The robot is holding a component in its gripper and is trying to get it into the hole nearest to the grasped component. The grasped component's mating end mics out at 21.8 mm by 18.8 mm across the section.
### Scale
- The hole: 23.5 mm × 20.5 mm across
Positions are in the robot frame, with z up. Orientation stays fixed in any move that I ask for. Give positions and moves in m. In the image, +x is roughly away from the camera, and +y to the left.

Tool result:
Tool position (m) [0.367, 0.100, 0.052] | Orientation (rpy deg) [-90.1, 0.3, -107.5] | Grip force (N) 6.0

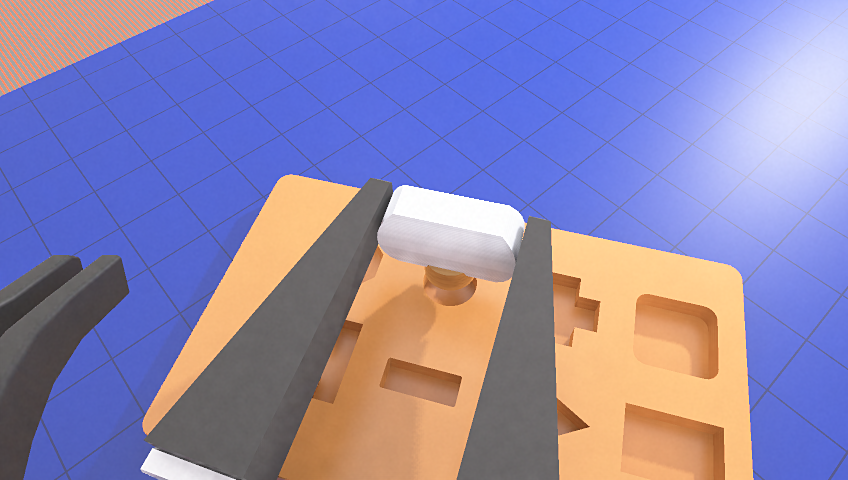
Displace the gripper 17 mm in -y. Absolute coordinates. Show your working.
Now at [0.367, 0.100, 0.052]
Move by [0.000, -0.017, 0.000]
x: 0.367 + 0.000 = 0.367
y: 0.100 - 0.017 = 0.083
z: 0.052 + 0.000 = 0.052
=> [0.367, 0.083, 0.052]

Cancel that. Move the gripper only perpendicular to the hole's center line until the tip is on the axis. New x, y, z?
[0.367, 0.100, 0.052]
